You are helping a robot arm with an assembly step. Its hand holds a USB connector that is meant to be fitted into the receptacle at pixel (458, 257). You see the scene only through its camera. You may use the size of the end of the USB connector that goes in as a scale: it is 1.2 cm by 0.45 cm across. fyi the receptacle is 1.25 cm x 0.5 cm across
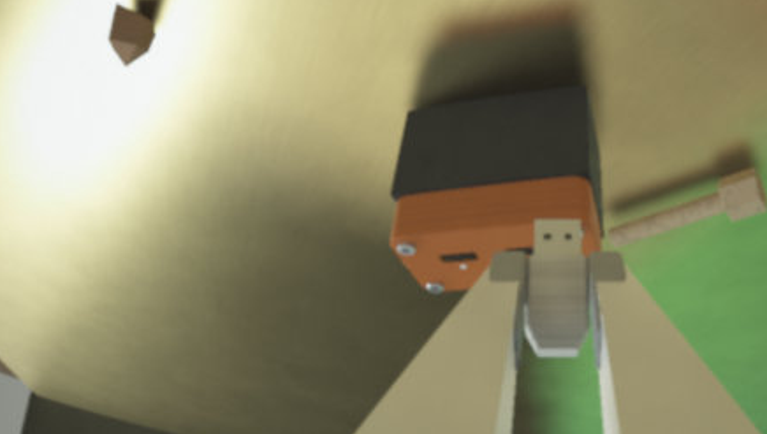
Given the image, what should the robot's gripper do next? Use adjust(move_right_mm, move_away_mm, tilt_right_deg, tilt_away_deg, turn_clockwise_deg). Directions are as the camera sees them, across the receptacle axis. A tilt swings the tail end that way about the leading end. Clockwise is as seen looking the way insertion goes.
adjust(-28.2, 33.9, 0, 0, -10)
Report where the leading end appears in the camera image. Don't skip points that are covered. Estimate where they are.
(557, 223)
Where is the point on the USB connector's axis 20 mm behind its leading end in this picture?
(557, 290)
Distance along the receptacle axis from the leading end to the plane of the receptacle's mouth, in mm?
7.2 mm
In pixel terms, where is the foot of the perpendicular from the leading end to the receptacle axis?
(456, 277)
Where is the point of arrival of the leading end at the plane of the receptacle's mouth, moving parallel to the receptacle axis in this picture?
(558, 201)
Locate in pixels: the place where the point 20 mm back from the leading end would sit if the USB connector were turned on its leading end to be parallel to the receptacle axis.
(557, 290)
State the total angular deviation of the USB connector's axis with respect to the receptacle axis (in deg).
0
